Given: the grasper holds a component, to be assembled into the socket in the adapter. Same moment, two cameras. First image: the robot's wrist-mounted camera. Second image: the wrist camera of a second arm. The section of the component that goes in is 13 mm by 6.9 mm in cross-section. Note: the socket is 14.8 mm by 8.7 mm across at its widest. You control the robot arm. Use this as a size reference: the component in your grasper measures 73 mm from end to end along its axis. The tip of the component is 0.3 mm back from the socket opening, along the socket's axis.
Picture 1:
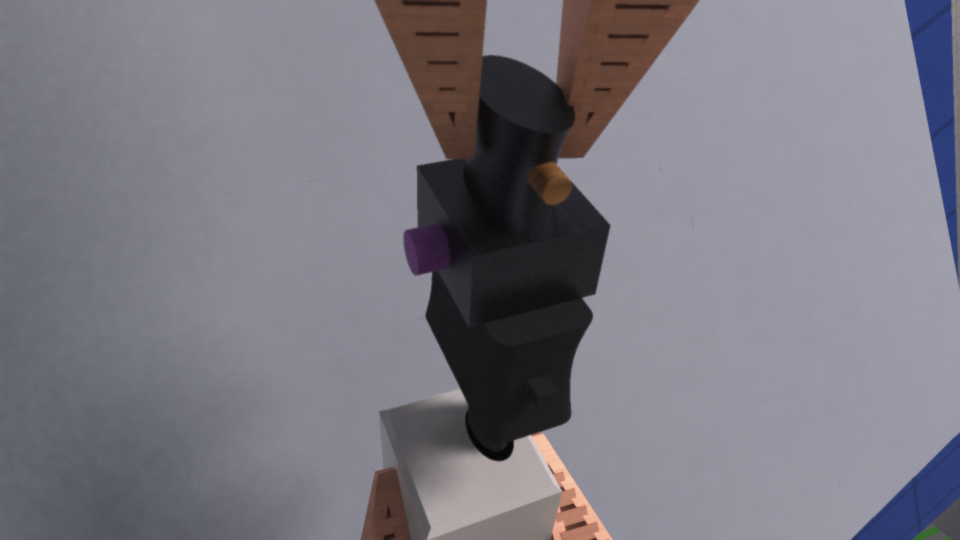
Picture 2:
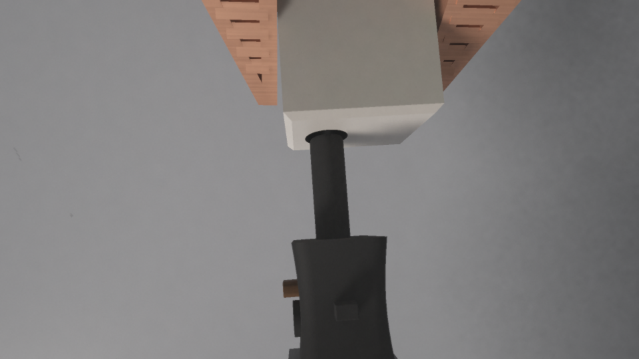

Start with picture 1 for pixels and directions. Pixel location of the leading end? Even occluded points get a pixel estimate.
(487, 426)
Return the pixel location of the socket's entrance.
(489, 431)
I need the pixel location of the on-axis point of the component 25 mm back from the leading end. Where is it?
(495, 341)
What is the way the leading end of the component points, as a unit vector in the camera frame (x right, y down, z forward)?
[-0.05, 0.75, 0.66]
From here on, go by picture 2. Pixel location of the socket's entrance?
(326, 137)
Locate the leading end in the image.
(326, 140)
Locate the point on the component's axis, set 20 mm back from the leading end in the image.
(333, 238)
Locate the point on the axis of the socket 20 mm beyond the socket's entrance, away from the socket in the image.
(333, 236)
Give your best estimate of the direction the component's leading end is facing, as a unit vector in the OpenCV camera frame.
[-0.07, -0.99, 0.11]
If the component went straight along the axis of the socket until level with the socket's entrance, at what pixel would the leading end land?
(326, 138)
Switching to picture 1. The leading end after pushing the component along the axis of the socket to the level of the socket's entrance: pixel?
(487, 427)
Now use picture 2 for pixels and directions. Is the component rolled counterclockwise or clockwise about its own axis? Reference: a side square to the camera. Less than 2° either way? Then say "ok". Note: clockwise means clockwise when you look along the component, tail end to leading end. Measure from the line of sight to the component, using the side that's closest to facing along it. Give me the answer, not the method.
clockwise
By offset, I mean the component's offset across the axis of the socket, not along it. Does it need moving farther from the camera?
No.
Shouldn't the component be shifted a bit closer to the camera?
Yes
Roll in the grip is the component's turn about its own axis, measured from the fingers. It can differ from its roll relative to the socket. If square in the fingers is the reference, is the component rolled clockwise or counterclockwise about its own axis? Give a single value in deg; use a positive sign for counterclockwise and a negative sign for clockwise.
+17.2
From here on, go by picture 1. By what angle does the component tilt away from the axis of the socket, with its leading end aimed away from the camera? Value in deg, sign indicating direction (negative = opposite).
0.0
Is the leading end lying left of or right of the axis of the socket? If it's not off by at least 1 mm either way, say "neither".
neither
